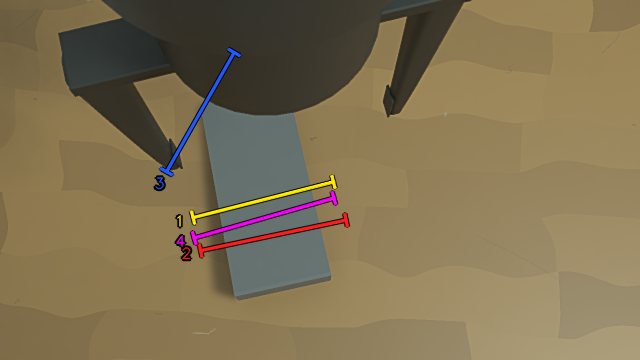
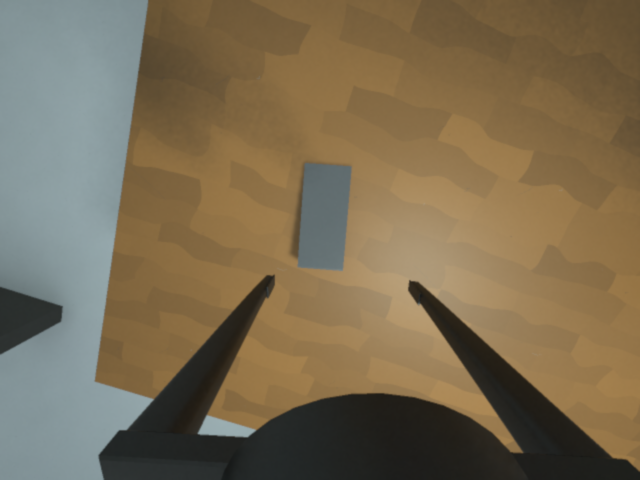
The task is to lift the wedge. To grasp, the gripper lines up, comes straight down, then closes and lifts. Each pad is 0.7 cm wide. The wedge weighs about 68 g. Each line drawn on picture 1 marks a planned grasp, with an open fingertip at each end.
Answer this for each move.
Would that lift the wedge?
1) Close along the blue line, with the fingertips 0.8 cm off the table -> No
